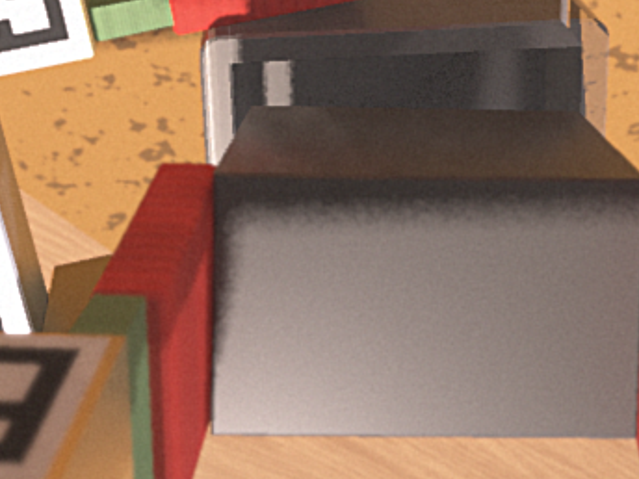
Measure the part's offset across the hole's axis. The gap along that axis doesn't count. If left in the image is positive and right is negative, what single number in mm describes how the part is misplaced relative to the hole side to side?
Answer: +1.2 mm
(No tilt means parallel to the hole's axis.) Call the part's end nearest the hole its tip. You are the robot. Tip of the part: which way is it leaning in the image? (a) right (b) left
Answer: a
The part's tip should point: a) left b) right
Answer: a
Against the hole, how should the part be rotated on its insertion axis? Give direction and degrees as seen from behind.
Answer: Anticlockwise 3°
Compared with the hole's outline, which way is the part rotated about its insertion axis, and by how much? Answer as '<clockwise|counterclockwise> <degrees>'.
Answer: clockwise 3
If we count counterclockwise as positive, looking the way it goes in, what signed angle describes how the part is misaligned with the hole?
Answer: -3°
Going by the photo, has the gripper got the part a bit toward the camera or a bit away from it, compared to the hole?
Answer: A bit away from the camera, 2.2 mm.
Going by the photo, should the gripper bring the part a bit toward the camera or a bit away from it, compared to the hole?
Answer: A bit toward the camera, 2.2 mm.
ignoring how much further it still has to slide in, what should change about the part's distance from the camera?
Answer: make it closer
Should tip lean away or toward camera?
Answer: toward
